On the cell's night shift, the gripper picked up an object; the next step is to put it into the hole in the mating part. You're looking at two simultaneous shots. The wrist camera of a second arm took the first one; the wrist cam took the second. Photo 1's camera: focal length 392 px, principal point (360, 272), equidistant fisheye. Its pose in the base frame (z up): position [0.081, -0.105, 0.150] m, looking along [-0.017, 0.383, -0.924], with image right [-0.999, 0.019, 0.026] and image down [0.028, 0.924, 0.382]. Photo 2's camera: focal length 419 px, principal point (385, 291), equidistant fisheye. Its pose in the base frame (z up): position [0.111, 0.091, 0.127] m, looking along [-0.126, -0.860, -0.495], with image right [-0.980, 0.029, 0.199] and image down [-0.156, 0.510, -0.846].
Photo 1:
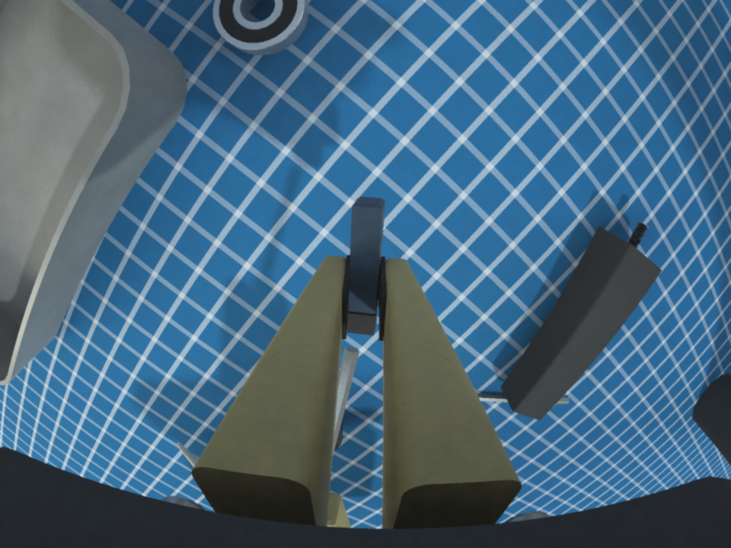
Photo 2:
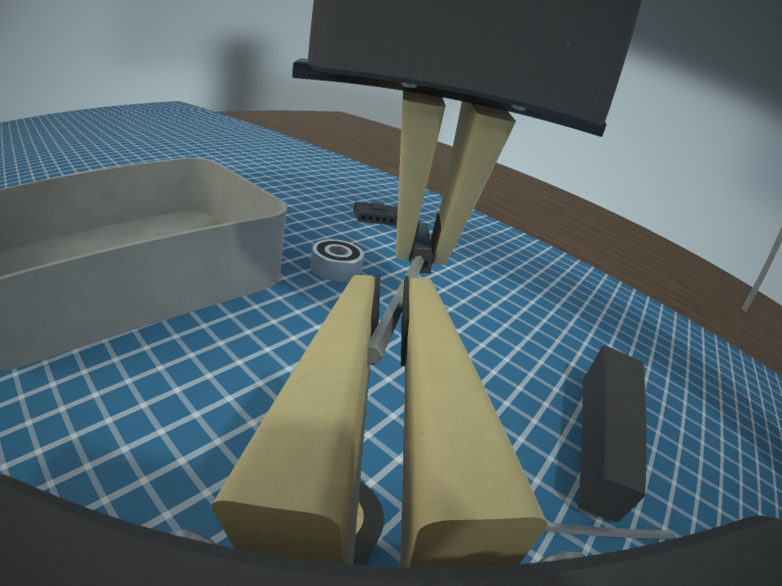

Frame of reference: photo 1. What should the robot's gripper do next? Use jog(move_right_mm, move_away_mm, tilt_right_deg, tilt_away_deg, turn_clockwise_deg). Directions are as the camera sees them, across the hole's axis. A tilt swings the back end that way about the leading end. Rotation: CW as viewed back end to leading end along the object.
jog(2.3, 3.8, 10, 14, -23)
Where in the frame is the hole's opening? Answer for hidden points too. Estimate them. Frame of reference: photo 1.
(362, 326)
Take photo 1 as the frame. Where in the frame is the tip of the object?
(352, 348)
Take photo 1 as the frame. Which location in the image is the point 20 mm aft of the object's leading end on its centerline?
(336, 411)
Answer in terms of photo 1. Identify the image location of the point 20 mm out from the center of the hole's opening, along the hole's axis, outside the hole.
(359, 383)
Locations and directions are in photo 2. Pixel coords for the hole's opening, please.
(422, 264)
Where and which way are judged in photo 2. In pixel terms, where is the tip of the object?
(418, 260)
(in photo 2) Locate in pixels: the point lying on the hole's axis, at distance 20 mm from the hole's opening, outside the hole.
(424, 291)
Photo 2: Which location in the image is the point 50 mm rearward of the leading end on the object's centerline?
(399, 300)
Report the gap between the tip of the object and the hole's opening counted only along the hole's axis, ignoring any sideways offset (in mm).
4.7 mm
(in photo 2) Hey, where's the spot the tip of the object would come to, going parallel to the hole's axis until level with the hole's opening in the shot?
(418, 255)
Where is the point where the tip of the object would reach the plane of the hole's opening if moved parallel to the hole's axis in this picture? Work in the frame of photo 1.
(353, 333)
